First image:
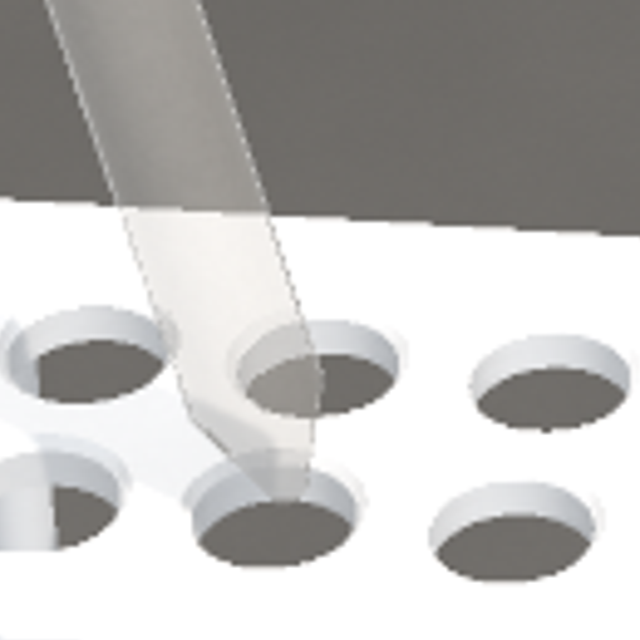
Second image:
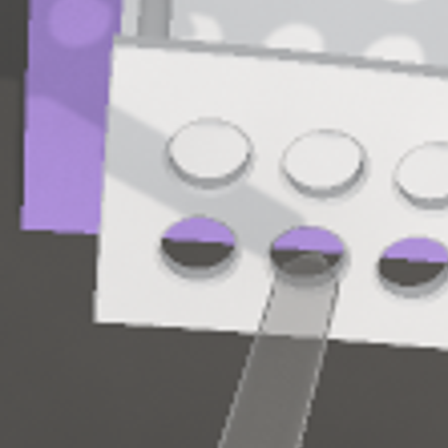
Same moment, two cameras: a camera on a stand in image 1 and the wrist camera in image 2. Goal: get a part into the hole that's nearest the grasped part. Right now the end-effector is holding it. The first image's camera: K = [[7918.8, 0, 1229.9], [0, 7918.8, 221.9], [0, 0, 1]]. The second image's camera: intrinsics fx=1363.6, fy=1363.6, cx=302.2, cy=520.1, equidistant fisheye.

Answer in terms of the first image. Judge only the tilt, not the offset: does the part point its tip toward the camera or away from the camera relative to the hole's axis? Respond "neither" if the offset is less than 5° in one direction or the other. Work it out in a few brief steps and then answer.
If it were straight, the part would be seen about 51° from end-on
It's seen about 58° from end-on
Its tail end leans 58 - 51 = 7° away from the camera, so its tip points toward the camera
Answer: toward
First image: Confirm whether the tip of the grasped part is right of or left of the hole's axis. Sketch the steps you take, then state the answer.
Tip at (289, 494), hole at (273, 508)
Gap along the axis ≈ 0.4 mm
Pushed straight in, it lands at (289, 498)
Its miss has a component of 17.2 px right
Scale that way ≈ 14.31 px/mm
Offset = 17.2 / 14.31 = 1.2 mm
Answer: right
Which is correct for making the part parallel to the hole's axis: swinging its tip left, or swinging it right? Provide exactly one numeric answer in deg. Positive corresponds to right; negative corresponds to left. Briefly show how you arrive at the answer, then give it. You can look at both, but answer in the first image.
Tip at (289, 494)
30 mm back along its center line: (170, 142)
If it were straight, that would be at (258, 153)
The difference has a component of 86.9 px left
At about 14.76 px/mm, that's 86.9 / 14.76 = 5.9 mm
Its tail end leans asin(5.9 / 30) = 11° that way, so its tip points right
Answer: -11
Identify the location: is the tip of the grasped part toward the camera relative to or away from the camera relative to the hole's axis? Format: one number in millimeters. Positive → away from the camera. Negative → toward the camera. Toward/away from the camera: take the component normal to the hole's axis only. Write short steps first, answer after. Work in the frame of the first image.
The first image: tip at (289, 494), hole at (273, 508)
The second image: tip at (315, 257), hole at (307, 261)
Let g be the gap along the axis, d the offset away from the first image's camera, and s the offset to the right in the first image
s ≈ 1.2 mm
In the first image it looks 0.9 mm out along the axis: 0.78 g + 0.63 d = 0.9
In the second image it looks -0.5 mm out along the axis: 0.58 g - 0.82 d - 0.02 s = -0.5
Solving: g = 0.4 mm, d = 0.9 mm
Answer: 0.9
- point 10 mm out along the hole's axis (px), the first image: (263, 397)
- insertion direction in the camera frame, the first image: [0.00, 0.79, 0.61]
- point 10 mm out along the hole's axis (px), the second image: (311, 300)
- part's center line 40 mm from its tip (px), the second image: (270, 410)
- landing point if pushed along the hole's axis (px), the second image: (315, 256)
